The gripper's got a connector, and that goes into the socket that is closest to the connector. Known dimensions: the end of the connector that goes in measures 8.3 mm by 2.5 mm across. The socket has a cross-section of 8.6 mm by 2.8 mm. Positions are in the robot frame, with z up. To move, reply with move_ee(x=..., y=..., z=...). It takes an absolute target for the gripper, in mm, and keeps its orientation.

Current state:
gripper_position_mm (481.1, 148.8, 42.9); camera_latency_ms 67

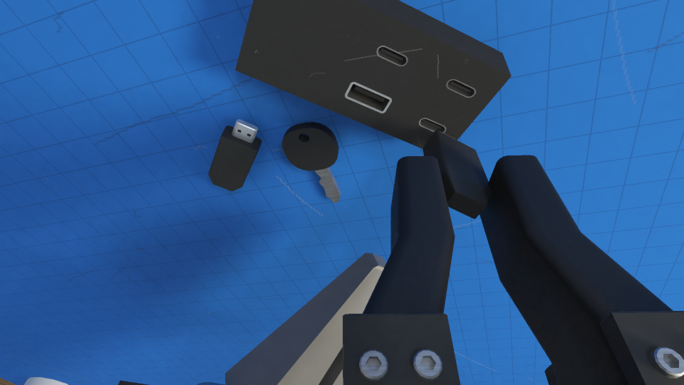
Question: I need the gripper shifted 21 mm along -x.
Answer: move_ee(x=460.1, y=148.8, z=42.9)
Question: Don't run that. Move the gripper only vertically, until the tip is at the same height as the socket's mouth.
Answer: move_ee(x=481.1, y=148.8, z=39.9)
